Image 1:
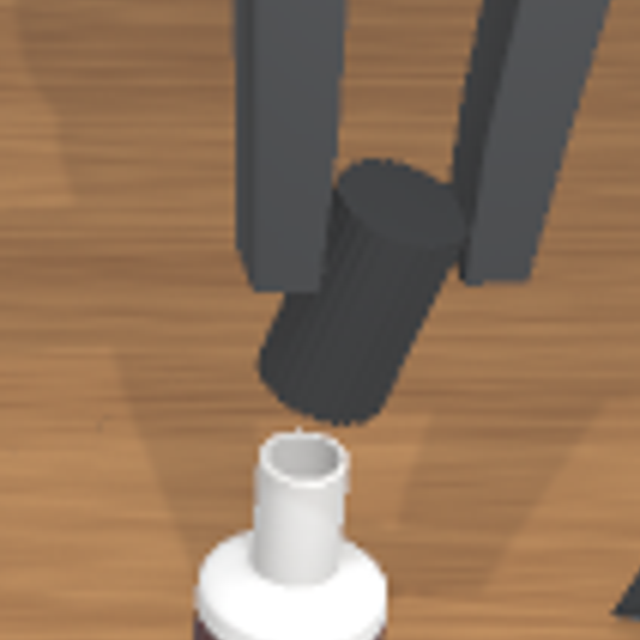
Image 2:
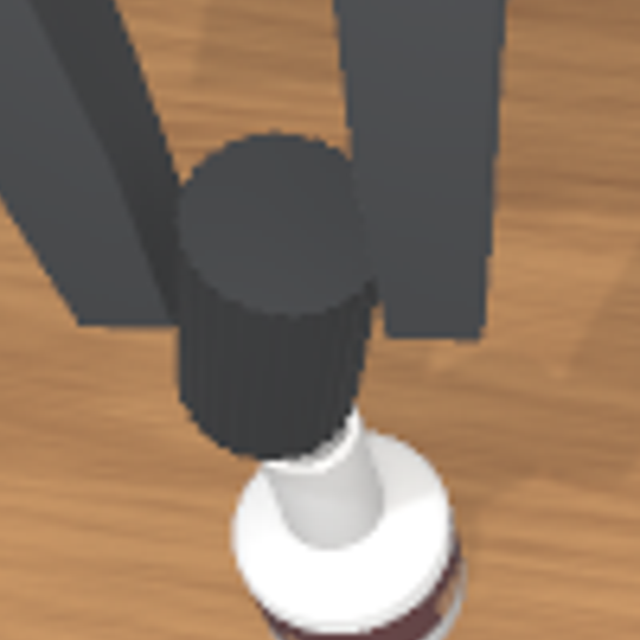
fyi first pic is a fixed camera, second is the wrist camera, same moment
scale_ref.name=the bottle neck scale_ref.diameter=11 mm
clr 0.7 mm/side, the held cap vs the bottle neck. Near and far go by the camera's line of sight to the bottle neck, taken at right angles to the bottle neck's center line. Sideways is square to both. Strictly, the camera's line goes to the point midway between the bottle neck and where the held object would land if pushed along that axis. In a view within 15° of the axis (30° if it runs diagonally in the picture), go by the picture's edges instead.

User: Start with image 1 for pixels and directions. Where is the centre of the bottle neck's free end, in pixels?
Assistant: (303, 456)
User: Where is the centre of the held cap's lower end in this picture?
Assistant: (320, 380)
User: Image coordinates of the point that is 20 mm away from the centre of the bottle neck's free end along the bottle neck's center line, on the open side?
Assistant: (315, 325)
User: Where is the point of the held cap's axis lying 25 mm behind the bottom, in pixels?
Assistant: (394, 223)
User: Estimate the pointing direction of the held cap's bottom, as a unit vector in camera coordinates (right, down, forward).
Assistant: [-0.21, 0.75, 0.63]
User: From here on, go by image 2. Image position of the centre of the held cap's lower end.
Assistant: (268, 380)
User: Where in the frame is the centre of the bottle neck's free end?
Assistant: (304, 425)
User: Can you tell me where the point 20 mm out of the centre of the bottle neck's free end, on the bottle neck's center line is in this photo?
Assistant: (261, 309)
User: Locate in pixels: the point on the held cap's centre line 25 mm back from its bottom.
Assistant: (282, 242)
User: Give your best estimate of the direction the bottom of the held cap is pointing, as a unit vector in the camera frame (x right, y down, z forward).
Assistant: [-0.23, 0.34, 0.91]
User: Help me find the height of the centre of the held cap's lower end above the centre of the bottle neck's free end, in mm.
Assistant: 15 mm
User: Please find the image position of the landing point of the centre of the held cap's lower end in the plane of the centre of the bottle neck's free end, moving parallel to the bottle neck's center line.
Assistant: (300, 461)
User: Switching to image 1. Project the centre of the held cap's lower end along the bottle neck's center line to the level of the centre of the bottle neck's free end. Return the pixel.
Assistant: (311, 477)
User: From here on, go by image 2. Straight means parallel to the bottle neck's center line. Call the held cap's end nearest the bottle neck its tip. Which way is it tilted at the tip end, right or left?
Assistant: left
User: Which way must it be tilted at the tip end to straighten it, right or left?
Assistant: right
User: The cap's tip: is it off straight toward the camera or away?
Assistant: Away, by 11°.
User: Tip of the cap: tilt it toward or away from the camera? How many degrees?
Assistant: Toward, 11°
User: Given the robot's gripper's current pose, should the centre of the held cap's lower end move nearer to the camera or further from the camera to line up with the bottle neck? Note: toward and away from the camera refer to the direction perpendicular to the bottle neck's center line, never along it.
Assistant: Further
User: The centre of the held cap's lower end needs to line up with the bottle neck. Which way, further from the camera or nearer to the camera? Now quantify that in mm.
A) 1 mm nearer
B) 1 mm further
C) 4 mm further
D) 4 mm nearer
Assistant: C
